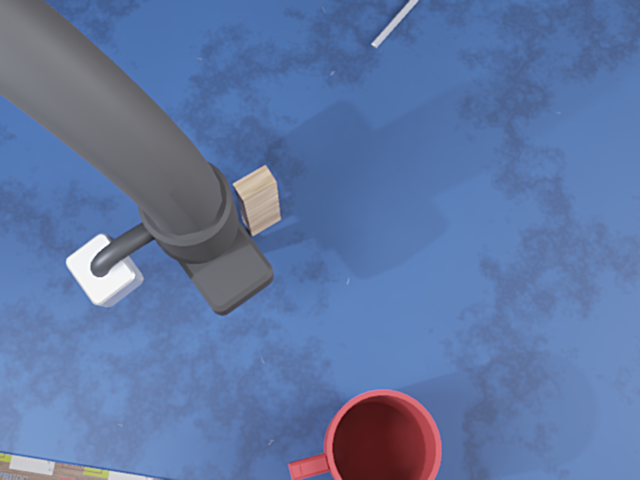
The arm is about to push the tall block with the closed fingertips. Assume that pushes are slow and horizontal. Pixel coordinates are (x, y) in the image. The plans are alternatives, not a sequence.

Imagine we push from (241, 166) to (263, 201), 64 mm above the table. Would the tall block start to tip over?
Yes

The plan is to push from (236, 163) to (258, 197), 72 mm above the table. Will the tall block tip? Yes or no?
Yes
